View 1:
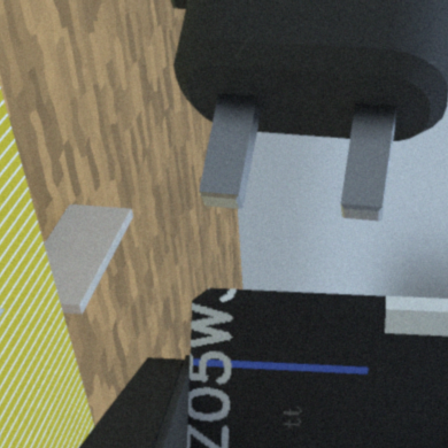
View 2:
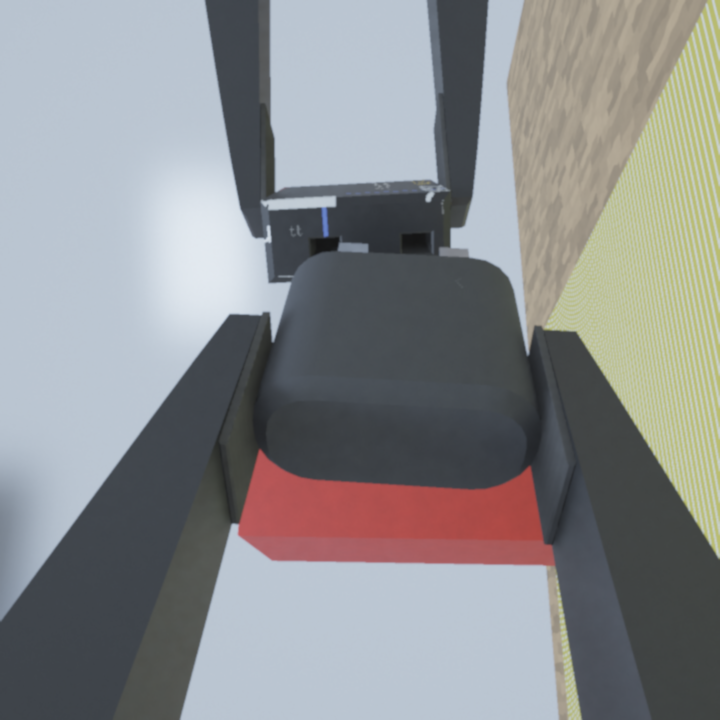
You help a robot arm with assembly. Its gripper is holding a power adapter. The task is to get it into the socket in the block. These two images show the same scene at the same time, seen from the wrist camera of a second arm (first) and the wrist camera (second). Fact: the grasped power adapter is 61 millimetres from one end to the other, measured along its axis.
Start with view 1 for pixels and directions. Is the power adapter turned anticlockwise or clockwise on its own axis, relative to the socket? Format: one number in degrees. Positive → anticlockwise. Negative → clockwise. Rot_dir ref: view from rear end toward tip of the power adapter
-5
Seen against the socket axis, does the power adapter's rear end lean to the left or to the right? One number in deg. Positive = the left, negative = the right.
-6
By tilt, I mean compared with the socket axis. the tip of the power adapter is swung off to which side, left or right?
left
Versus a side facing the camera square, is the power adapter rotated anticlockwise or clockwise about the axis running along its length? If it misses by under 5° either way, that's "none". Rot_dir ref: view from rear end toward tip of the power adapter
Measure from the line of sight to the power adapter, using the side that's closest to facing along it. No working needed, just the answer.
clockwise
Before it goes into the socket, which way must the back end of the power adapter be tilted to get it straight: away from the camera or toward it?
The back end must be tilted 19° toward the camera.
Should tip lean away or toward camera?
away
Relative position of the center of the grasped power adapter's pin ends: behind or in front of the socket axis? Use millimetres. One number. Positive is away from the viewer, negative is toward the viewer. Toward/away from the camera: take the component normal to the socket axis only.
0.2
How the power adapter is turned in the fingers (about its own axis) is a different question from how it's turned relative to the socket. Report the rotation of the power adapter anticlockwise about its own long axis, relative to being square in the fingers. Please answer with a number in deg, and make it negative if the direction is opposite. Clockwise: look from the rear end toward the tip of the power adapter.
0
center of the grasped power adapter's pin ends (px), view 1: [290, 208]
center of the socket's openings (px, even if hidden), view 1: [331, 297]
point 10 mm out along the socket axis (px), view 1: [335, 232]
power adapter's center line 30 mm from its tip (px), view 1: [317, 43]
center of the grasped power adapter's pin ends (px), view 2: [403, 252]
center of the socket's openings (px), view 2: [371, 245]
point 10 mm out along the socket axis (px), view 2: [371, 252]
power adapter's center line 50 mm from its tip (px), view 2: [396, 398]
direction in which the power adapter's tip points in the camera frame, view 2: [0.07, -0.60, 0.80]
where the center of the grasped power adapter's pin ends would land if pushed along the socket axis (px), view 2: [400, 244]
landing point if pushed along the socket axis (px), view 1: [286, 295]
